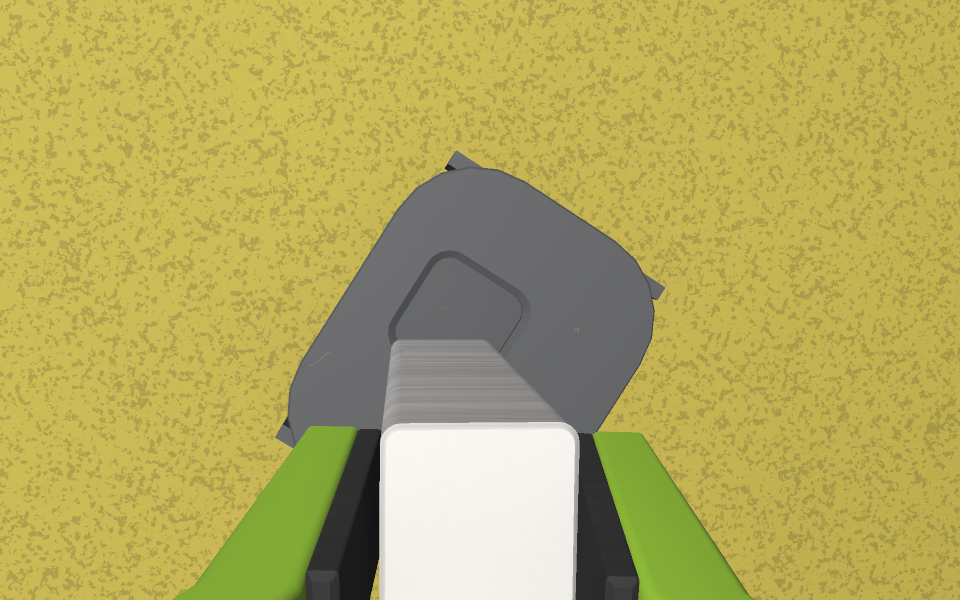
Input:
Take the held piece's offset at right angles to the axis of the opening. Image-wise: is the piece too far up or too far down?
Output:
Too far down

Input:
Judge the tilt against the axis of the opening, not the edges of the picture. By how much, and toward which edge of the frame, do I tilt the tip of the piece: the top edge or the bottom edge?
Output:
1.7° toward the top edge

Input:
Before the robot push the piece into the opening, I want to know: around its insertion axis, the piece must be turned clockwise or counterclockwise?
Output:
Clockwise

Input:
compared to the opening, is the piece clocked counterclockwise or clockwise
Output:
counterclockwise

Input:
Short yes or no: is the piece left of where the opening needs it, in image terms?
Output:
Yes

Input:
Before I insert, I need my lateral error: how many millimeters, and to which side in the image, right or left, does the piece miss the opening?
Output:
5.0 mm, left

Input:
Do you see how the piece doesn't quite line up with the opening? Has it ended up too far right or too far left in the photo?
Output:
It's ended up too far left.
